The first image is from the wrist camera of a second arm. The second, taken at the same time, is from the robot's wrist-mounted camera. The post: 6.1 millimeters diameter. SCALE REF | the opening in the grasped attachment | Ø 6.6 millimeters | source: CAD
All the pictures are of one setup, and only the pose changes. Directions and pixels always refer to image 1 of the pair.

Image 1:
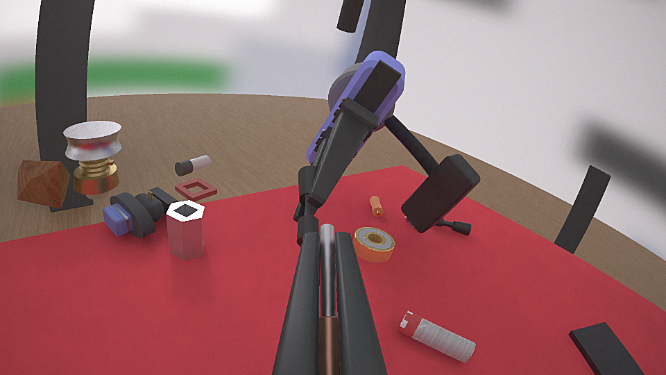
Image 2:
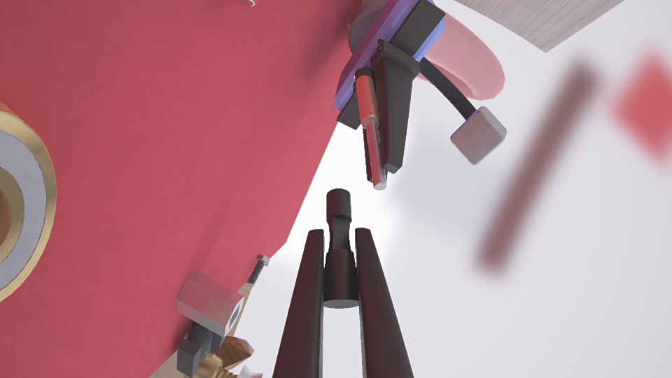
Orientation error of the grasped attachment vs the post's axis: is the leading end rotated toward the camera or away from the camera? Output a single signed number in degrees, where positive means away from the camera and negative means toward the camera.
0.0

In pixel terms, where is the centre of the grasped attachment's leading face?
(307, 242)

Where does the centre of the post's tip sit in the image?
(327, 227)

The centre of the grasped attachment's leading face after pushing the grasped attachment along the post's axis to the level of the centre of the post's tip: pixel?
(307, 247)

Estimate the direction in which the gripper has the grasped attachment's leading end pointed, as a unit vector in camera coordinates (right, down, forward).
[0.01, 0.70, -0.71]

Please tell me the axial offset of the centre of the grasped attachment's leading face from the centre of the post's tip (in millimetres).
2.8 mm

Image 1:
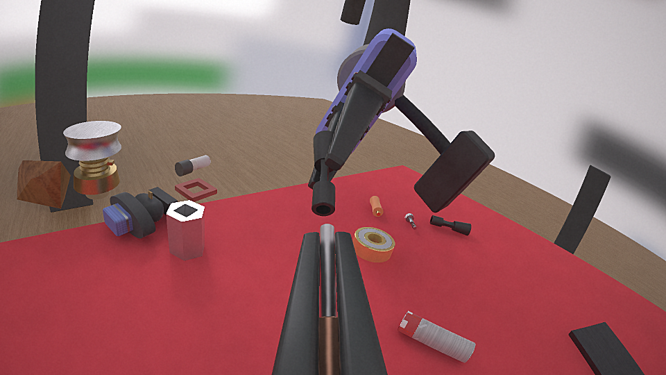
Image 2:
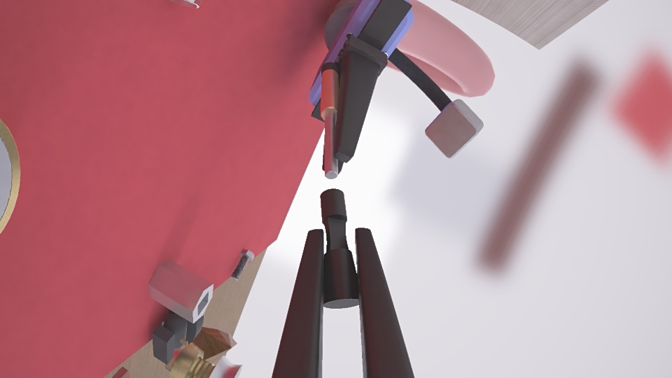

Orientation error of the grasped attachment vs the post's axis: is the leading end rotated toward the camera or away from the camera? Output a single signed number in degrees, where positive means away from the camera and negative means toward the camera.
3.6

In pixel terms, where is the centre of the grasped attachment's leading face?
(323, 209)

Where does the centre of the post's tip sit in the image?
(327, 227)

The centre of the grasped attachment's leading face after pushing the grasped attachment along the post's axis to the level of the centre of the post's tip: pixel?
(323, 226)

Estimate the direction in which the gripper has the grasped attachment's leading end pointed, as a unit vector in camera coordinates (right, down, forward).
[-0.02, 0.74, -0.67]

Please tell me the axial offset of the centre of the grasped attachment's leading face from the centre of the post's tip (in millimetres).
9.0 mm
